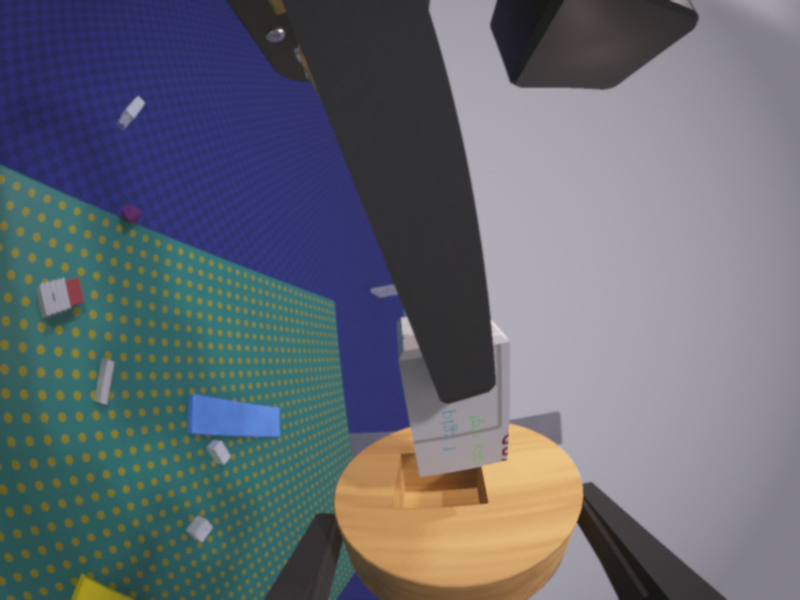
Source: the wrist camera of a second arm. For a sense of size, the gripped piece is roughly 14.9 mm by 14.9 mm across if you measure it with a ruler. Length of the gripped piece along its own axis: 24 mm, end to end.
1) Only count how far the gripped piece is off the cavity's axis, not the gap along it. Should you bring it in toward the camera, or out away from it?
Out away from it

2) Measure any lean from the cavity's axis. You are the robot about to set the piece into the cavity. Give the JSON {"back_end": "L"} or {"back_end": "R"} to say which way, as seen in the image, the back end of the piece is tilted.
{"back_end": "L"}

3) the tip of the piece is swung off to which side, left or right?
right

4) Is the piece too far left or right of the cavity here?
right

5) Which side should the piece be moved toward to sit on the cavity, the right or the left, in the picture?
left

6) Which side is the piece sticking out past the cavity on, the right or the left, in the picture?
right

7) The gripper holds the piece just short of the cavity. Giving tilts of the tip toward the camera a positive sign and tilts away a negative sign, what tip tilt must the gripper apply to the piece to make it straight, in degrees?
+8°

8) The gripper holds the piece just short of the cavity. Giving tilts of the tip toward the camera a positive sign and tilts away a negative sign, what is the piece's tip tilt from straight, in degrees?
-8°

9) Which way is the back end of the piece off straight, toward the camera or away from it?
Toward the camera, by 8°.

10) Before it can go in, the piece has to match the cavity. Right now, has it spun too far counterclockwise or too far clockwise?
counterclockwise

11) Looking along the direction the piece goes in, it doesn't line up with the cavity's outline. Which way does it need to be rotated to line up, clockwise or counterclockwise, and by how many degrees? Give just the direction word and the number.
clockwise 6

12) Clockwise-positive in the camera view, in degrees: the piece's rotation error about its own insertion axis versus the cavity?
-6°
